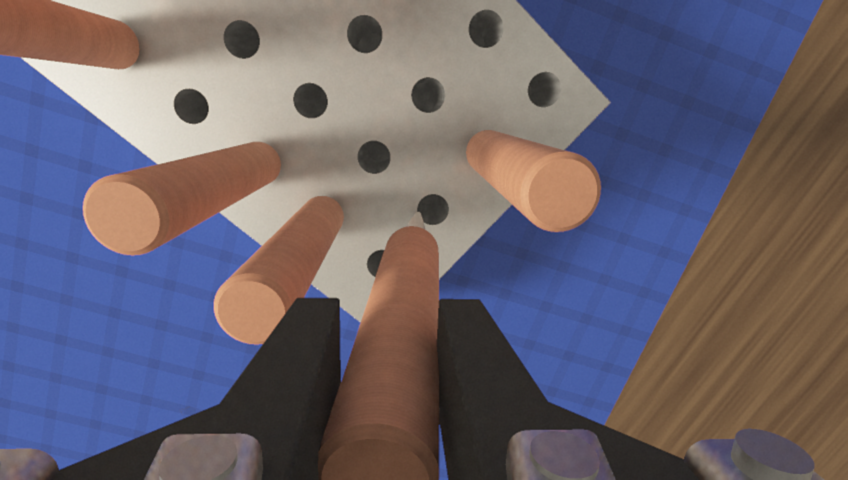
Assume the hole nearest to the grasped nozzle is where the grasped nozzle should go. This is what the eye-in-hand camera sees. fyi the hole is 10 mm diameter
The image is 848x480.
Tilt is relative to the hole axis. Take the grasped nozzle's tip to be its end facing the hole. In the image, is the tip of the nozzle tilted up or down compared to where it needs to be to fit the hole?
up
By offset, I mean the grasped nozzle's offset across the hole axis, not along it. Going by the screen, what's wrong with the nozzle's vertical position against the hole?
It's low
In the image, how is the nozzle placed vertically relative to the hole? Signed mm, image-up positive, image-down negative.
-1.5 mm
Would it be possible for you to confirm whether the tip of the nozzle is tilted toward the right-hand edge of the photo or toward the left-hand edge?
It is tilted toward the right-hand edge.
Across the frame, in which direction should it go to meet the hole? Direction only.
right
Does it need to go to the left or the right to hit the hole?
right
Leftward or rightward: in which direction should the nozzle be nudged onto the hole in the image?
Rightward
